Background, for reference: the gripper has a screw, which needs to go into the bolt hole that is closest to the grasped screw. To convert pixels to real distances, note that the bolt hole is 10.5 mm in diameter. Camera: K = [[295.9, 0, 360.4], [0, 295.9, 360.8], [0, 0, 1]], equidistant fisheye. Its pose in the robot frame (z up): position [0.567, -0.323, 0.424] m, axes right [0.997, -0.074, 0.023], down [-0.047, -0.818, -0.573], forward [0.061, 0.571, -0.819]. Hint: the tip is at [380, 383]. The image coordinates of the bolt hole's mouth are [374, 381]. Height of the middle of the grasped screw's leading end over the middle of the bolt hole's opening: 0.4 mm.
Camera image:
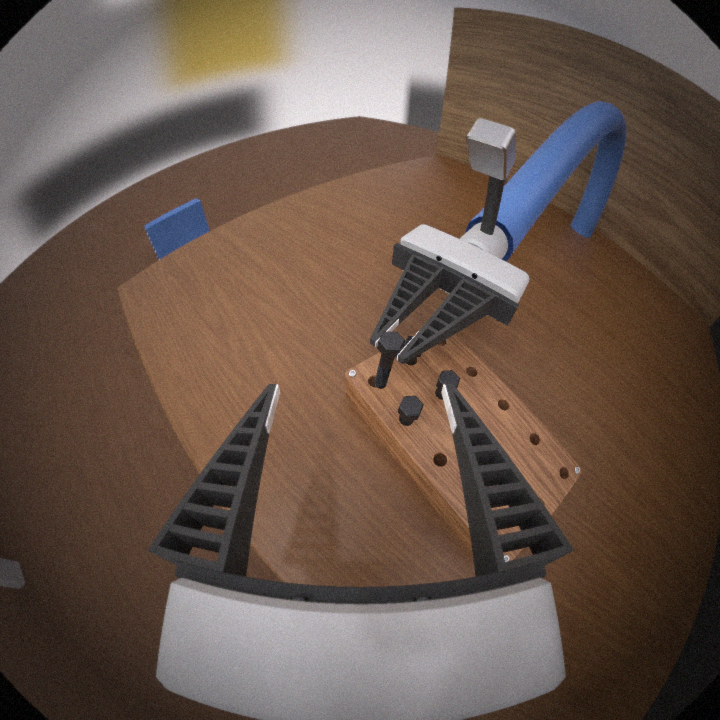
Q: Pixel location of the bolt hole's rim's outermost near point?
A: [374, 386]

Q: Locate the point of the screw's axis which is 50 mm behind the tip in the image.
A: [390, 346]

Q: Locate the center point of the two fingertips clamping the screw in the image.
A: [386, 351]

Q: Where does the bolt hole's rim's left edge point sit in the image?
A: [368, 380]

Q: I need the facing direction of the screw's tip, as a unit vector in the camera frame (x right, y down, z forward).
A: [-0.08, 0.57, 0.82]

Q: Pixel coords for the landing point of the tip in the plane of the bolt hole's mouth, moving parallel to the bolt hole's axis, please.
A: [380, 384]

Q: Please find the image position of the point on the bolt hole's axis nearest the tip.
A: [375, 381]

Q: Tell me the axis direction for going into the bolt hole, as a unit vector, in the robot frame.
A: [0.00, 0.00, -1.00]

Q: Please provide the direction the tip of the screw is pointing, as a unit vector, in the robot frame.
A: [-0.06, 0.01, -1.00]

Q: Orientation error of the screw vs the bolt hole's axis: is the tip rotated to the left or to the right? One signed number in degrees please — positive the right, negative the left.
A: -3.4

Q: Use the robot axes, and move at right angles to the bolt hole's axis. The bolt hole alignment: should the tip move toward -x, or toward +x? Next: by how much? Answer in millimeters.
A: -x, 4.0 mm
